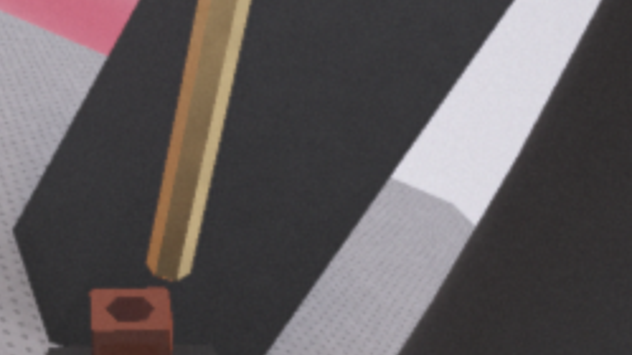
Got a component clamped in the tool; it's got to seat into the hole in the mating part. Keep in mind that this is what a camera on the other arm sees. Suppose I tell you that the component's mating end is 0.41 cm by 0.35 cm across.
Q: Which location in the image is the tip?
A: (167, 270)
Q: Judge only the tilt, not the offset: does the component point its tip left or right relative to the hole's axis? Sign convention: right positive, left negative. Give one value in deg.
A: -9
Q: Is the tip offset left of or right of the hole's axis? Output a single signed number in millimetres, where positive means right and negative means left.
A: 3.4
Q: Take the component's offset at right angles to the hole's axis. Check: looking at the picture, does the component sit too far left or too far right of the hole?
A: Too far right
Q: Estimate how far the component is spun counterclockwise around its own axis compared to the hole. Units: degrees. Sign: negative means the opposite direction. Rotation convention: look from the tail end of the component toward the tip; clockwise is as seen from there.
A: -11
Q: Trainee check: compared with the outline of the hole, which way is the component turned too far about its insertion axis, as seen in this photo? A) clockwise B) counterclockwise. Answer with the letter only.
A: A
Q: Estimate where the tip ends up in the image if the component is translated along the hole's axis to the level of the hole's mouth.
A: (166, 306)
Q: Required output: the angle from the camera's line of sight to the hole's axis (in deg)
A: 56
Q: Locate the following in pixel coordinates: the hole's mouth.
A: (130, 308)
